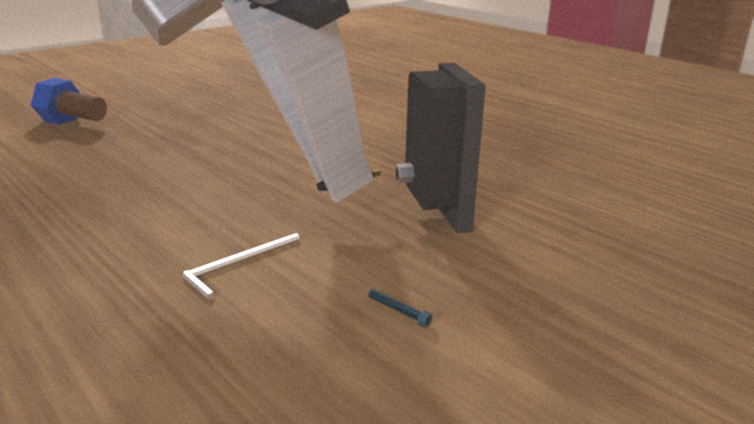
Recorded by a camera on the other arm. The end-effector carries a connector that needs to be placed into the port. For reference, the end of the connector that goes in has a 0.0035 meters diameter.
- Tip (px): x=379, y=172
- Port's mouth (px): x=397, y=173
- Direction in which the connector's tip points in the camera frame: [0.82, -0.22, 0.53]
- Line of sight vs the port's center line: 75°
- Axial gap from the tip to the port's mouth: 8.4 mm
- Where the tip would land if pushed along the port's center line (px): x=395, y=171
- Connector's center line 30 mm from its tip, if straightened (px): x=321, y=177
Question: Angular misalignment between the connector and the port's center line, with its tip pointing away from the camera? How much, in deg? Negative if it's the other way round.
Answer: 20
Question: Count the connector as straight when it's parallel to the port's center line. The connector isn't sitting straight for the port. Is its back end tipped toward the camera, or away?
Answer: Toward
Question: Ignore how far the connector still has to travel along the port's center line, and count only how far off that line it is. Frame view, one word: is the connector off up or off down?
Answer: up
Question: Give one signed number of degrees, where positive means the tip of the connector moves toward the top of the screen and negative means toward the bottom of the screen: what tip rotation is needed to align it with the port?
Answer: -8
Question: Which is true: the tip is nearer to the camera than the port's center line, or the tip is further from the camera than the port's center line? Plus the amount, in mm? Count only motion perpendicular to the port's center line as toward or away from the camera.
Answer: Further, 2.9 mm
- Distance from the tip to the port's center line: 3.1 mm
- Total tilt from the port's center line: 21°
